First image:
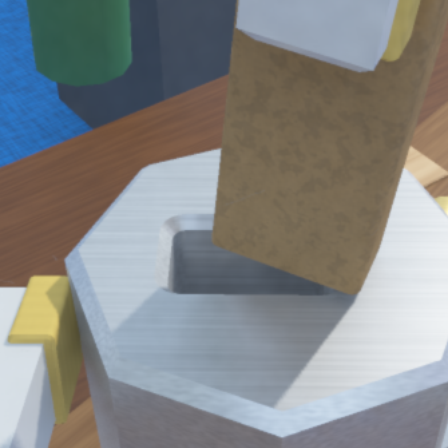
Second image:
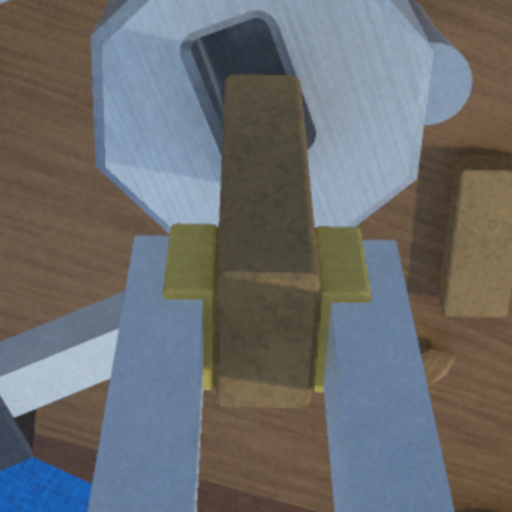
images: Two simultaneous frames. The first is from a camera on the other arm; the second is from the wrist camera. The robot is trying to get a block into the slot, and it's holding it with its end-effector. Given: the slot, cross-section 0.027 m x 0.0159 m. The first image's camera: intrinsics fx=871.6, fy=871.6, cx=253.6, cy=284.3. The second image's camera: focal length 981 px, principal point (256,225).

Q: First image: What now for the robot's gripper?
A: Swing the block's back end 6° to the left, pivoting on its leading end. Twist it 22° anticlockwise, as seen from its back end. Shift the block 8 mm to the left. Then push it straight in.

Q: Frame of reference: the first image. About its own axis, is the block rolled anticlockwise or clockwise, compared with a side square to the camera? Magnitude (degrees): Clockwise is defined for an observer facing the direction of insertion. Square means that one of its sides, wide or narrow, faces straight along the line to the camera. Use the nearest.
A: clockwise, 12°
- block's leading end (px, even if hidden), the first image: (296,245)
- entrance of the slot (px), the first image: (250,252)
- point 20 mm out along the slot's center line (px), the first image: (251,154)
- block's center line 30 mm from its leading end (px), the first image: (327,90)
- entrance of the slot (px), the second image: (249,94)
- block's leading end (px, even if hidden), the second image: (261,132)
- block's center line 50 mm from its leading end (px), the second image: (264,287)
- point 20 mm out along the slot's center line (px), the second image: (248,133)
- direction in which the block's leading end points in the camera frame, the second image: [-0.01, -0.56, 0.83]
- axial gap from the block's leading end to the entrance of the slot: 2 mm
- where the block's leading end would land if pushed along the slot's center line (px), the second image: (261,128)
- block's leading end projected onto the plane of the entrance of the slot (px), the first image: (295,254)
